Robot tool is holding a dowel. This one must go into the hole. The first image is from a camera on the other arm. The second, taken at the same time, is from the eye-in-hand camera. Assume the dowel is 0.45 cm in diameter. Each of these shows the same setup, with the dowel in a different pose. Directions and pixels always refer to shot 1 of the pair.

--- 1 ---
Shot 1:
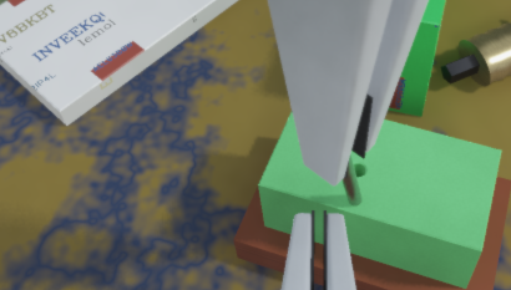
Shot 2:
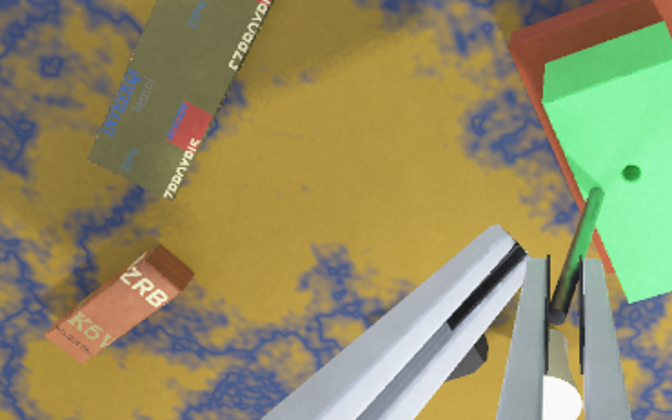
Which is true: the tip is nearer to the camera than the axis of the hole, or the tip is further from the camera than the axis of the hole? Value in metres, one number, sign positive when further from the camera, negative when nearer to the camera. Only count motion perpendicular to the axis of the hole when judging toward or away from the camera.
-0.012

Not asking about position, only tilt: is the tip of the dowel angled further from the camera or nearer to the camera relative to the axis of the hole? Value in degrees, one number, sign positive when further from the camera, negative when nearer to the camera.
9

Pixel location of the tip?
(355, 199)

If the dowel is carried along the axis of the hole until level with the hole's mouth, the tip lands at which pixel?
(355, 200)

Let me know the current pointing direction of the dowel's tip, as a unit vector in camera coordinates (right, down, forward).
[0.16, 0.50, 0.85]

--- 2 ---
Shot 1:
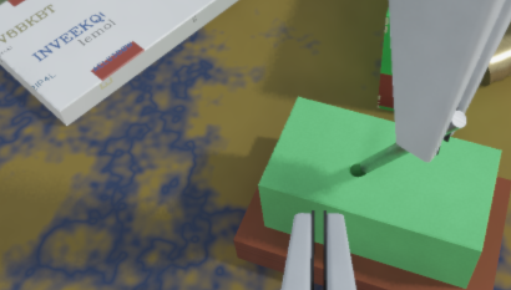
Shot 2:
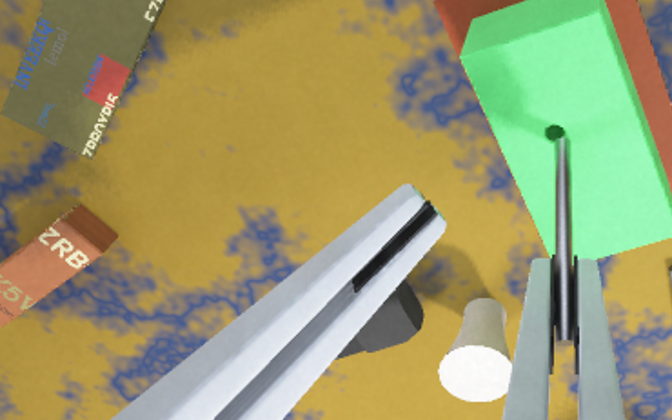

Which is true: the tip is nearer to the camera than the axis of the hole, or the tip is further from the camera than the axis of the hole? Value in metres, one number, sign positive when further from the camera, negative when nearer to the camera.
0.001

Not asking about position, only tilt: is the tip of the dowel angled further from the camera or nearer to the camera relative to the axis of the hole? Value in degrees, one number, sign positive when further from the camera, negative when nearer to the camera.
15

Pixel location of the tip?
(366, 166)

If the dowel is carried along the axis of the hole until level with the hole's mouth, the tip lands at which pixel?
(366, 168)

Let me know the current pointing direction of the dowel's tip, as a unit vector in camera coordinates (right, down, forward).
[-0.36, 0.33, 0.87]

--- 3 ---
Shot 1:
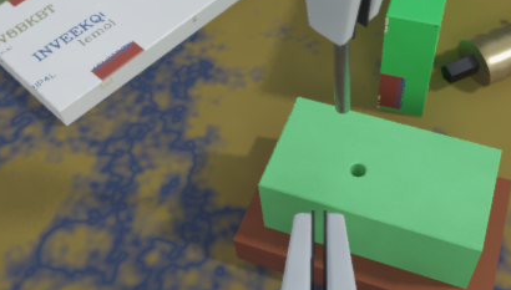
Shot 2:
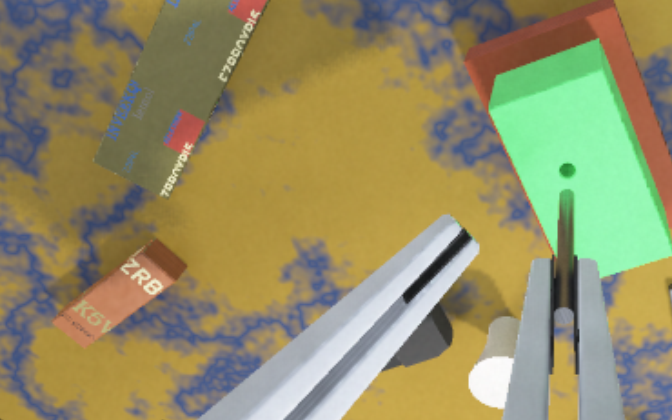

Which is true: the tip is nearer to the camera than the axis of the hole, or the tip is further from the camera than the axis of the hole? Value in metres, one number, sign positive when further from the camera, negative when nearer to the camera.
0.004

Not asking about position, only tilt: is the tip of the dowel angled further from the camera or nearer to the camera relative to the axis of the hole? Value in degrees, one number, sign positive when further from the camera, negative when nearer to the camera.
0

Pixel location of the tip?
(342, 107)

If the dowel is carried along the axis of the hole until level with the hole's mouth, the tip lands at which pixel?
(341, 158)

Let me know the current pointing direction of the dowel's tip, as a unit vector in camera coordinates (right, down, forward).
[0.04, 0.63, 0.77]

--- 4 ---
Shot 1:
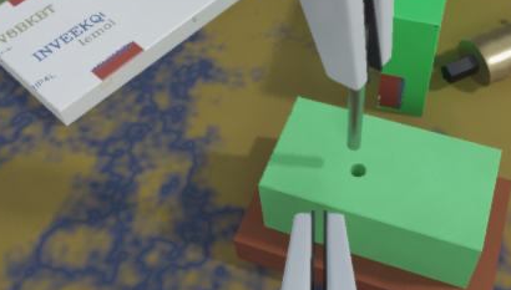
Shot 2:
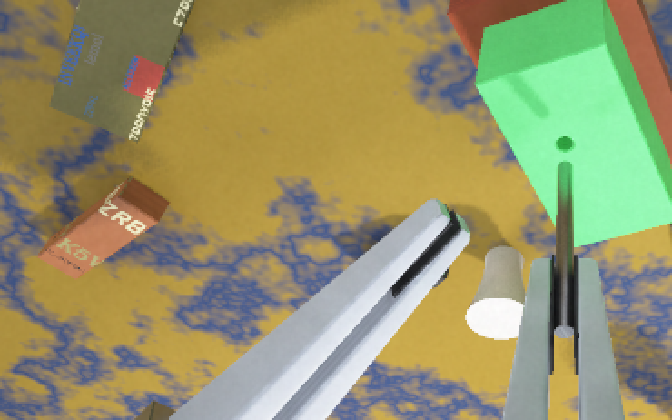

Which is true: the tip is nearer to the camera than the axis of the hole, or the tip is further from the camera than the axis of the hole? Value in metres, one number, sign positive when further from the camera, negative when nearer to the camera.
0.001

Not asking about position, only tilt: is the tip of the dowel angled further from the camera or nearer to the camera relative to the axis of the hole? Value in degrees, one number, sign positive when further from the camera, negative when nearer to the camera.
0

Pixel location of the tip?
(353, 144)

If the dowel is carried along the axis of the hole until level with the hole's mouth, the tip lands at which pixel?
(352, 165)

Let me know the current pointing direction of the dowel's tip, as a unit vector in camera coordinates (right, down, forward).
[0.02, 0.63, 0.78]

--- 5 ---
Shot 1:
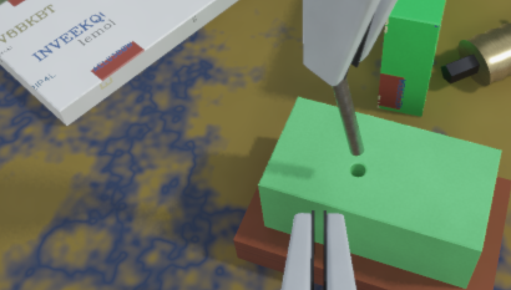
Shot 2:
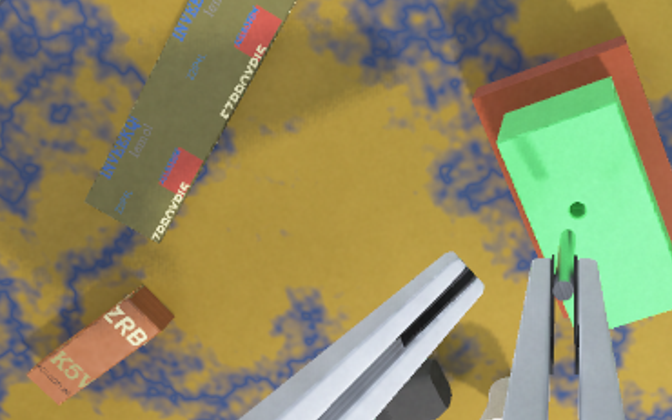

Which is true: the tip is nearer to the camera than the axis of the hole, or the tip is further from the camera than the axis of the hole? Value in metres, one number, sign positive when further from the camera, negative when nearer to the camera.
-0.003

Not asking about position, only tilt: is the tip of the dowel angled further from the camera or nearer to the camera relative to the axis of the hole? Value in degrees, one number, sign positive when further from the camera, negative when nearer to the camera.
-7

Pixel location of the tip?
(357, 150)

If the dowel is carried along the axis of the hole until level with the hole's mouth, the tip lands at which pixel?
(355, 177)

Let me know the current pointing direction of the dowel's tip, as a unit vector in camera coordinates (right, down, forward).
[0.22, 0.72, 0.66]
